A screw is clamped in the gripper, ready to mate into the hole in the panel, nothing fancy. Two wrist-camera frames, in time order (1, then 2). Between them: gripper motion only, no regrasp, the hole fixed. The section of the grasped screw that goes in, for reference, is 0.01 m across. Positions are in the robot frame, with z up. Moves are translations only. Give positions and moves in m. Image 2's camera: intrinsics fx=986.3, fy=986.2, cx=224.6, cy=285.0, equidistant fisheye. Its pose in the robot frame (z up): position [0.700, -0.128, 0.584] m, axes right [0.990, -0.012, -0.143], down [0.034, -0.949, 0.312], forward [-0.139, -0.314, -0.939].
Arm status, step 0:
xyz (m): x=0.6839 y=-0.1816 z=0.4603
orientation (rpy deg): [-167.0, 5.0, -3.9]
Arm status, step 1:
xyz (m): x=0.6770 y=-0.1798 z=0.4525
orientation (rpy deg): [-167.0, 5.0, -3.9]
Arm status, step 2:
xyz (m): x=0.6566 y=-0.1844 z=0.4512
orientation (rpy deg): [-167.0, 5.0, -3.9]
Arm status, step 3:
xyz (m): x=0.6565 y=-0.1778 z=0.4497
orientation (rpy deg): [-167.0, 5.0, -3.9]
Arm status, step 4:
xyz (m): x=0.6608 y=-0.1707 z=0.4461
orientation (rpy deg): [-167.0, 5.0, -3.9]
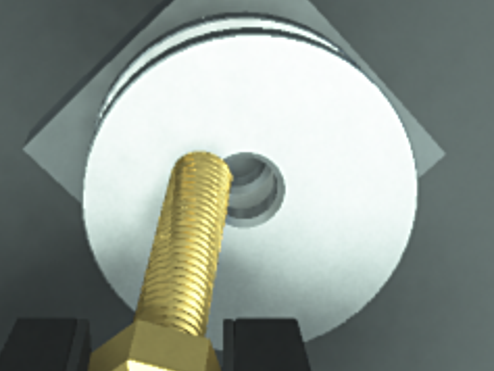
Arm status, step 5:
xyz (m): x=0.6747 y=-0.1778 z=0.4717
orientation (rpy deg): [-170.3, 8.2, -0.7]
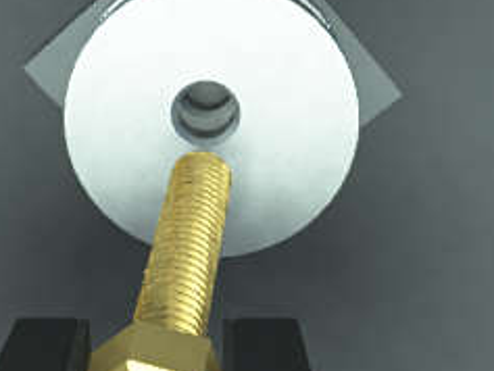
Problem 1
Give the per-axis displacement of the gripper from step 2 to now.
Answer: x=0.0181 y=0.0066 z=0.0205

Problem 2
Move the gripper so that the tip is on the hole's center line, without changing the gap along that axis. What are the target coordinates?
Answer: x=0.6748 y=-0.1771 z=0.4718
